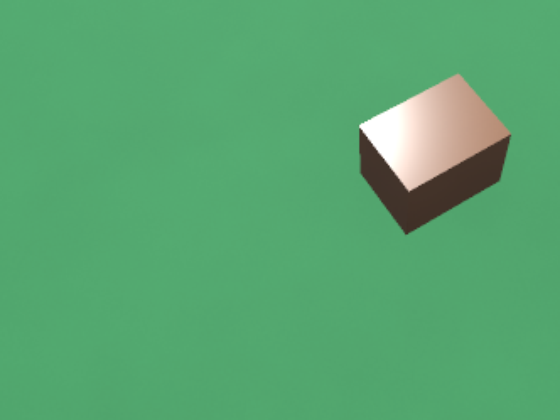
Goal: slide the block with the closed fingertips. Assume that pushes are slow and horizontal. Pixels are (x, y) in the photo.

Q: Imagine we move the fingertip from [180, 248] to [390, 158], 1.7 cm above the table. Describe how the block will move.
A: It slides along with almost no turn.
